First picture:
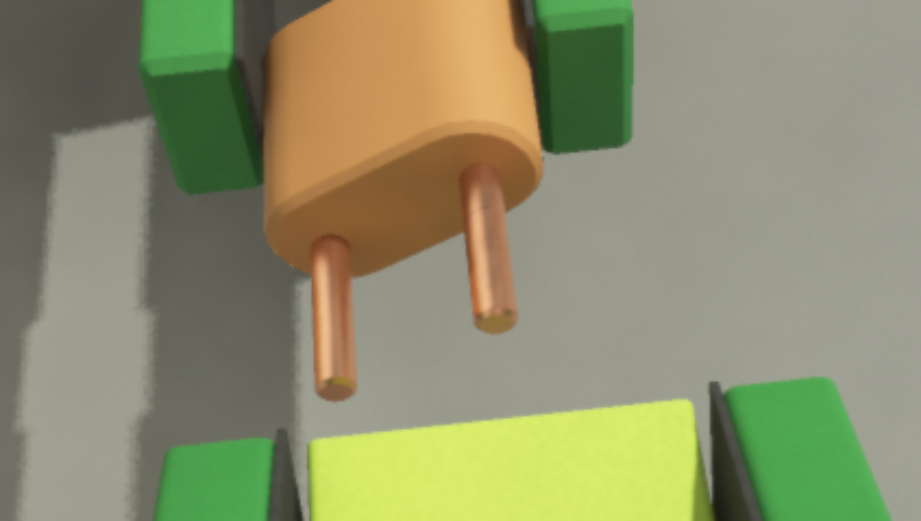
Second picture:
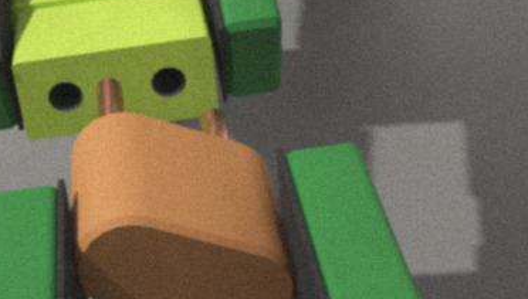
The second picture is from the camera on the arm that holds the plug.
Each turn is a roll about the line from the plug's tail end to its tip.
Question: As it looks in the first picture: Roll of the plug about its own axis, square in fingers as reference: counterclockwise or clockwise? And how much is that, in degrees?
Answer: 28° counterclockwise

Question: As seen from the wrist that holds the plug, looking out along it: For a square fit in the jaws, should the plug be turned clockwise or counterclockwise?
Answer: Counterclockwise

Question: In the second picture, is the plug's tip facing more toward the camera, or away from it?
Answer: Away

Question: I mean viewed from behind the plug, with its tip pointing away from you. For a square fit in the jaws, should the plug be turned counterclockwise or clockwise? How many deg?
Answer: 28° counterclockwise
